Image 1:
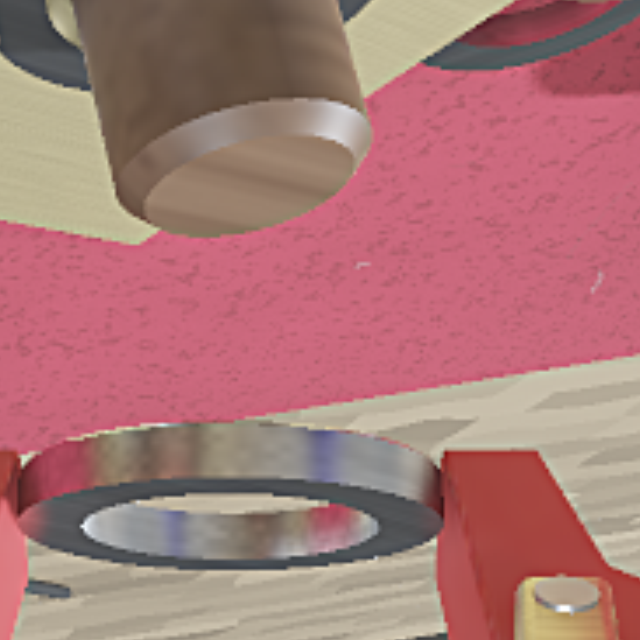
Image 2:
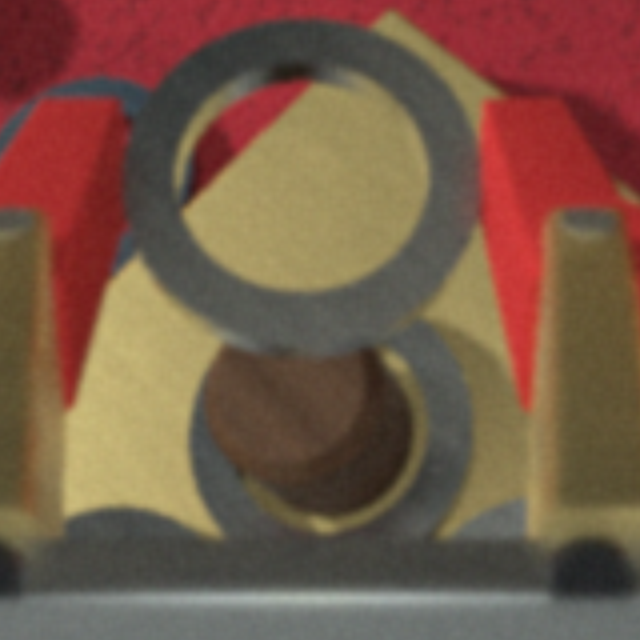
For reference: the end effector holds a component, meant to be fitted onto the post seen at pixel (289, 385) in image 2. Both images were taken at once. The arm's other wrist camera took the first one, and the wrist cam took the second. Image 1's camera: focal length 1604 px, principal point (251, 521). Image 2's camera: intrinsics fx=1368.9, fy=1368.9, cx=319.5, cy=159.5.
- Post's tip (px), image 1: (250, 189)
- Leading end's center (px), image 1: (230, 479)
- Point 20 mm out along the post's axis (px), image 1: (306, 412)
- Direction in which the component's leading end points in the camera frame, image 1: [0.00, -0.97, 0.22]
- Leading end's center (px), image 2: (302, 190)
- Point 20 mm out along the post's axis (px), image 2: (241, 334)
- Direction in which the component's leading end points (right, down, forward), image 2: [0.00, 0.43, 0.90]
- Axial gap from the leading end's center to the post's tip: 20.1 mm
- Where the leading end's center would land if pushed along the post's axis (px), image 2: (342, 255)
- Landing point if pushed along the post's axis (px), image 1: (182, 275)
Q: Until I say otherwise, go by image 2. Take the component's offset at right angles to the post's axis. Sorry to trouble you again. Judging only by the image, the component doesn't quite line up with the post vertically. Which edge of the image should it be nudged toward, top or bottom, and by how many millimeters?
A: Bottom, 15.8 mm
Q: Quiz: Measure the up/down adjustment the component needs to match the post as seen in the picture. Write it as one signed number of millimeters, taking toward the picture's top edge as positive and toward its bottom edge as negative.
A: -15.8 mm
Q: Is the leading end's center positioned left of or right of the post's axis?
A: Right
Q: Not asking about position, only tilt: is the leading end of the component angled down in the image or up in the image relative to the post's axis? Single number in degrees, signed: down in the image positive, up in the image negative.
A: 0
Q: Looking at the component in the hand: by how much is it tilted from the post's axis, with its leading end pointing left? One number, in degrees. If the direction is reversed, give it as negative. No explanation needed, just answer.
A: 13
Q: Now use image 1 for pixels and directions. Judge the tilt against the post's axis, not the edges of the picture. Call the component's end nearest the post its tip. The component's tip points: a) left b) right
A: b
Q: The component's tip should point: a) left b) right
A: a
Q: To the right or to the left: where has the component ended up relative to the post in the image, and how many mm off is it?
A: To the left, 7.6 mm
